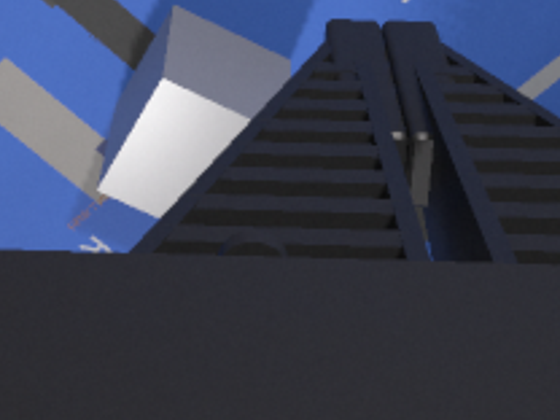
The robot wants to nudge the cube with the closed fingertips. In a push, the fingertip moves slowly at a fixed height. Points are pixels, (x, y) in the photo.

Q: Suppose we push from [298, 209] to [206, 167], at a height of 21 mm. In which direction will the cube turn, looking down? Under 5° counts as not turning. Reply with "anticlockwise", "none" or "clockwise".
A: clockwise
